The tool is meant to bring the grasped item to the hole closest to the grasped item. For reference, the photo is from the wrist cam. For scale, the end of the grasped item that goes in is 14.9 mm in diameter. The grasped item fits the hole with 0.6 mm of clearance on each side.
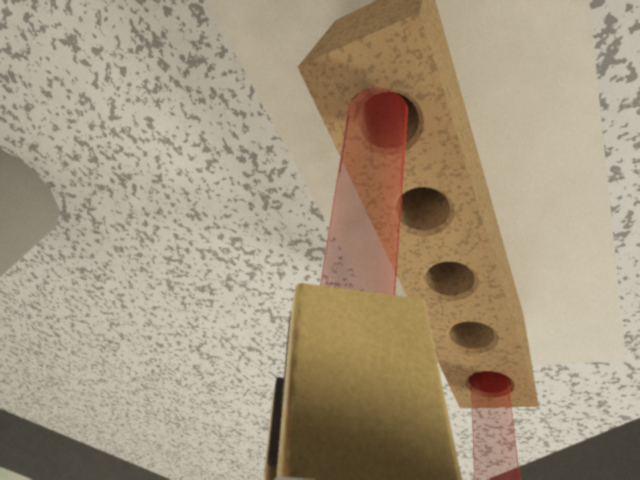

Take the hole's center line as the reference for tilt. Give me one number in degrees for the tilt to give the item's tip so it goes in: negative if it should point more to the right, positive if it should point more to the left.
-7°
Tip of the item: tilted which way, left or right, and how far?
7° to the left
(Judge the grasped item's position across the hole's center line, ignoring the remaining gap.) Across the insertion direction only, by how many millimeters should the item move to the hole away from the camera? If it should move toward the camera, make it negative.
+5.2 mm
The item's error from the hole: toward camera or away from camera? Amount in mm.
Toward camera, 5.2 mm.
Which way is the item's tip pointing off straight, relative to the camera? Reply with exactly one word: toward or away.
toward
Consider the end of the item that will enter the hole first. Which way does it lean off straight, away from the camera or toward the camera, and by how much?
Toward the camera, 20°
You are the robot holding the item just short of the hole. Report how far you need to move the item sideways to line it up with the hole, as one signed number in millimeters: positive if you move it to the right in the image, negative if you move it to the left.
+3.5 mm
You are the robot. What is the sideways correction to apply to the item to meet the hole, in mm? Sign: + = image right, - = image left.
+3.5 mm
